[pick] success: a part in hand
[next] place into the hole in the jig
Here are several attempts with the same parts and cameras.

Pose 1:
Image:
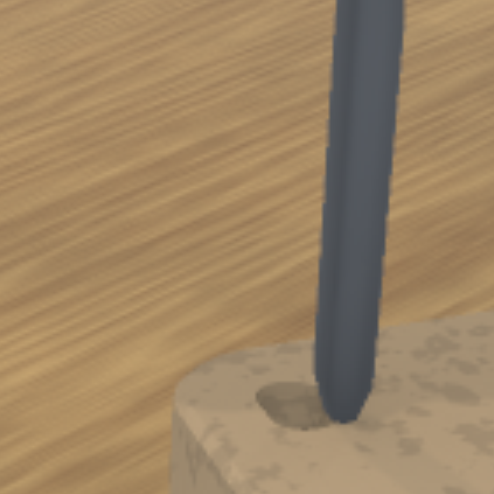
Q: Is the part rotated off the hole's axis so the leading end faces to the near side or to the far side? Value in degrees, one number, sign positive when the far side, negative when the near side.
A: +1.2
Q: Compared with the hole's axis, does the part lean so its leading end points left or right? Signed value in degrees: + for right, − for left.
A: +1.5
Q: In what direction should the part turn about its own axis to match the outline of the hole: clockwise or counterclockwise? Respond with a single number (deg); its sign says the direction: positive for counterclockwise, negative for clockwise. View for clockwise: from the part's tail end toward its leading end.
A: +4.8
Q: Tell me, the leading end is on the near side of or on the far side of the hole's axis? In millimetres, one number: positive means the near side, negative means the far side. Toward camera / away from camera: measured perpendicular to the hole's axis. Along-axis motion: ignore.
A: +1.3
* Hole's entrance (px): (296, 405)

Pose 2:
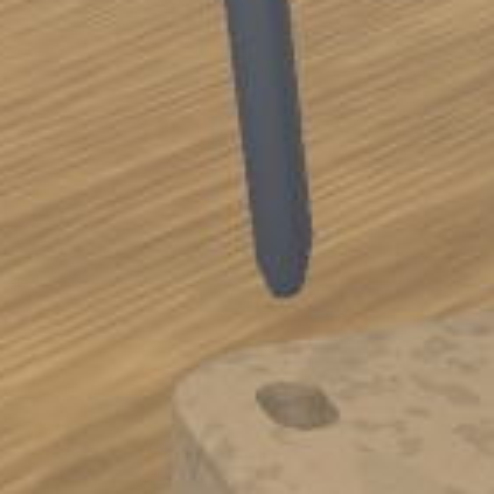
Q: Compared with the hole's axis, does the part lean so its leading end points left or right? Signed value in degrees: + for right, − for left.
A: +10.2
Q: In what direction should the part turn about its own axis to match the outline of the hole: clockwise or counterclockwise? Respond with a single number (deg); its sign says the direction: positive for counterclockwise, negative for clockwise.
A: +32.8
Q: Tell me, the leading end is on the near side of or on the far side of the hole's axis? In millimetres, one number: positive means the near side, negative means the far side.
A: -2.6
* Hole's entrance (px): (296, 405)

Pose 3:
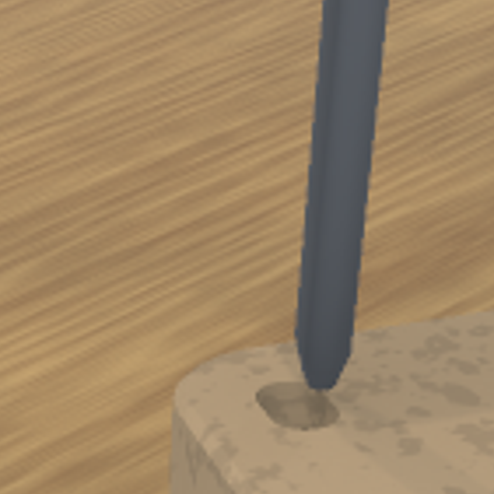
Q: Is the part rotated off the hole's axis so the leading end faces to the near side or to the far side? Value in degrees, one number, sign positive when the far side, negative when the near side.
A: 0.0
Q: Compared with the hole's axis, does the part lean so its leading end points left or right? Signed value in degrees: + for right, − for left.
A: 0.0
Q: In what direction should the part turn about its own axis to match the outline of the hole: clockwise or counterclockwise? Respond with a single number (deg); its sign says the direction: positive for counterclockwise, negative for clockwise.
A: +8.7
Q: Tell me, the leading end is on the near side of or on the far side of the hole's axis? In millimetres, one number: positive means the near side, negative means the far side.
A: -2.6
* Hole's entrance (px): (296, 405)

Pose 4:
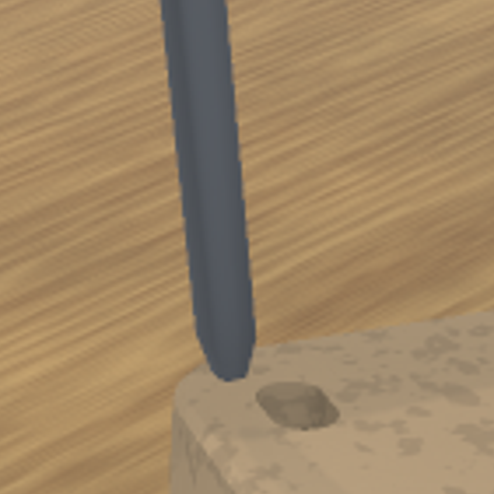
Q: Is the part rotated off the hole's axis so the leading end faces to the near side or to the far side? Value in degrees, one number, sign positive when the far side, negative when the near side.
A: -6.1
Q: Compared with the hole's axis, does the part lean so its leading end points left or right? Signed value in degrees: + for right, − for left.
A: +8.8
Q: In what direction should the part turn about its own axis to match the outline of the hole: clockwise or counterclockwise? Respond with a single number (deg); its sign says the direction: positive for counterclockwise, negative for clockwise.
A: 0.0
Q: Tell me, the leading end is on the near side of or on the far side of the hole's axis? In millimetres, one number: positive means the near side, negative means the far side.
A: +2.3
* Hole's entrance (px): (296, 405)

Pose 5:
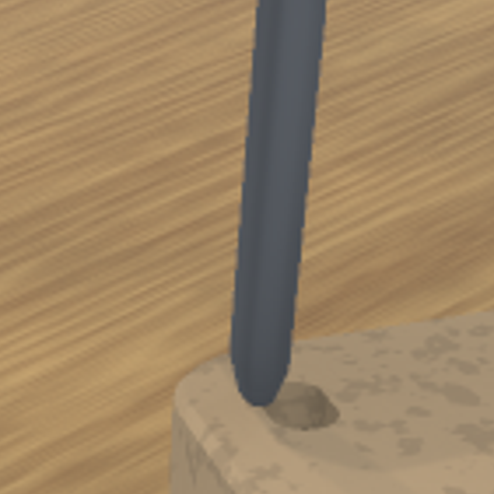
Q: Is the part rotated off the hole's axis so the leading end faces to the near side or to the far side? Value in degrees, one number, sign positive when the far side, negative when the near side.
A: +0.9
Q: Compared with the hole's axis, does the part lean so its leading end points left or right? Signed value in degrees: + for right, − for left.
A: -1.0
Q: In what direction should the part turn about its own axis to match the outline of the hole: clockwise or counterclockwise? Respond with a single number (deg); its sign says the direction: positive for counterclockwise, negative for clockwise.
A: 0.0
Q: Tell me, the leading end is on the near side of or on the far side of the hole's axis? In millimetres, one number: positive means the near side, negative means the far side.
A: -1.7
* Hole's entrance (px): (296, 405)

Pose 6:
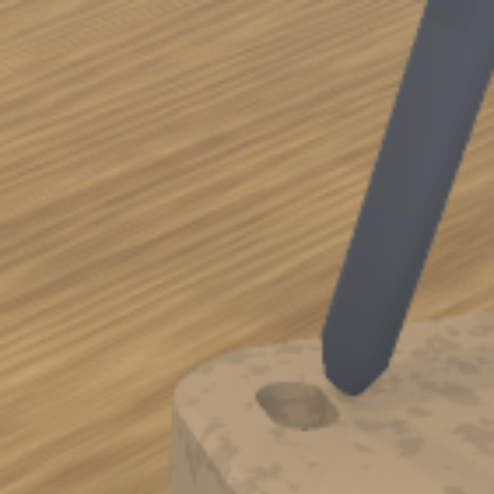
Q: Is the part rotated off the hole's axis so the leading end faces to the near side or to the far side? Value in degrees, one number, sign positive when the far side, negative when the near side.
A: +6.7
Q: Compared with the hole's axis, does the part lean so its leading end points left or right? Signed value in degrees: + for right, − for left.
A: -10.7
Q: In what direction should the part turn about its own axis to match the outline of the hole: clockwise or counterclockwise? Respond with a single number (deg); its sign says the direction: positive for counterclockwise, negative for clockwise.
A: -13.8
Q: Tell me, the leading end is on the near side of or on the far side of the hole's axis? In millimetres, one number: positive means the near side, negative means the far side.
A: -2.0
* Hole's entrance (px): (296, 405)
